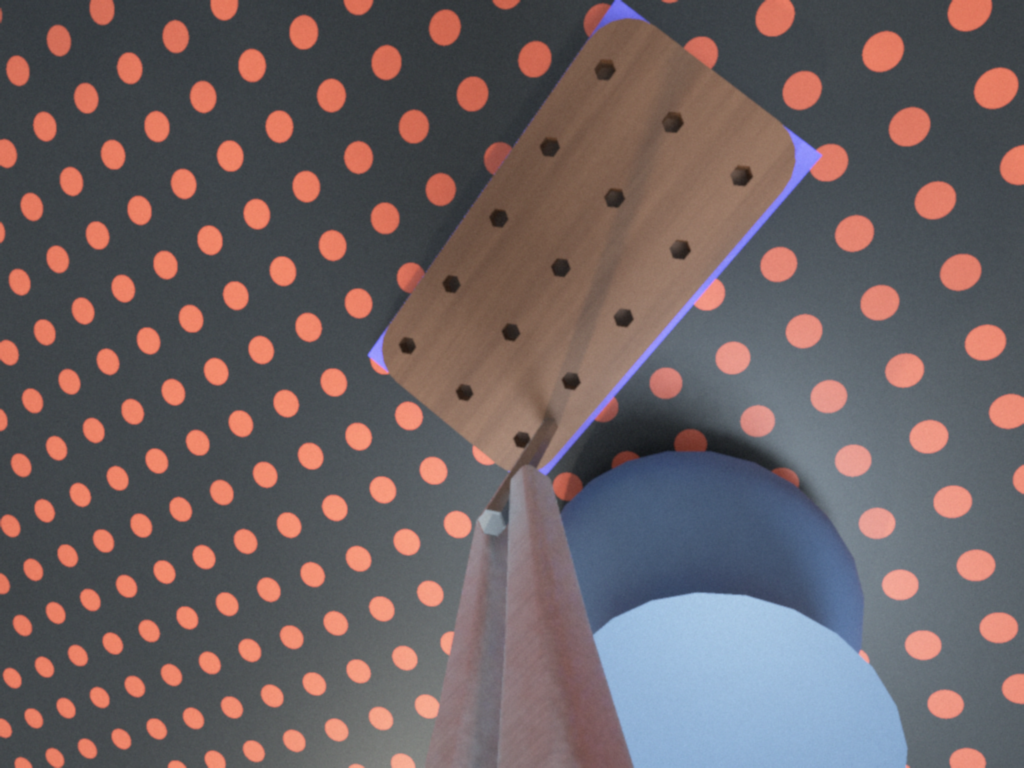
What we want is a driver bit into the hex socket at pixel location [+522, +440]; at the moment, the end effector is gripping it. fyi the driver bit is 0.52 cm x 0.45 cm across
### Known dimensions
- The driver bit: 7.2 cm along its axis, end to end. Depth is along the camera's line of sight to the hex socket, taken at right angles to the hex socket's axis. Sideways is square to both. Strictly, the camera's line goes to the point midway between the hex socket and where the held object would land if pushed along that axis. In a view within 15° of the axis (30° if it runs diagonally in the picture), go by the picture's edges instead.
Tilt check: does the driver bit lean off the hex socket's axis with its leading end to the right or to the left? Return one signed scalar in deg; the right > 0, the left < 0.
+1
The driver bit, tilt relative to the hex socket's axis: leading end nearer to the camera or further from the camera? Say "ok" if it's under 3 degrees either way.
ok
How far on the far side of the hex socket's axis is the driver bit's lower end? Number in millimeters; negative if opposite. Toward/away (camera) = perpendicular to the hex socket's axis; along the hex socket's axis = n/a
-8
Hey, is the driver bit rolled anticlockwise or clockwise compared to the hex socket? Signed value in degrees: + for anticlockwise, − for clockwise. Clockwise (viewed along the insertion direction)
0
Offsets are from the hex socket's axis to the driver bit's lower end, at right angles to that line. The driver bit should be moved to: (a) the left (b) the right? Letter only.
a
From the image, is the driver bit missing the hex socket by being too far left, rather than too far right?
No
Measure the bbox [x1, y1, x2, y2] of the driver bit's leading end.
[541, 417, 558, 433]
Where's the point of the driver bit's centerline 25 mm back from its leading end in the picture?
(535, 448)
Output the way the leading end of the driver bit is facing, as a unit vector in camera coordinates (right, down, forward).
[0.20, -0.16, 0.96]
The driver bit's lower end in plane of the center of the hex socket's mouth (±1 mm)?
Yes
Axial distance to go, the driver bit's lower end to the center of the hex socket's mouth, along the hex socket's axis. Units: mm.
0 mm
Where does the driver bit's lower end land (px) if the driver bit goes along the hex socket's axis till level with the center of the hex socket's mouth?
(549, 425)
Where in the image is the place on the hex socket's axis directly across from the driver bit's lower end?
(522, 440)
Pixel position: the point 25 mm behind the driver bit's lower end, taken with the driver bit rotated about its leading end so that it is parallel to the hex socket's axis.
(536, 449)
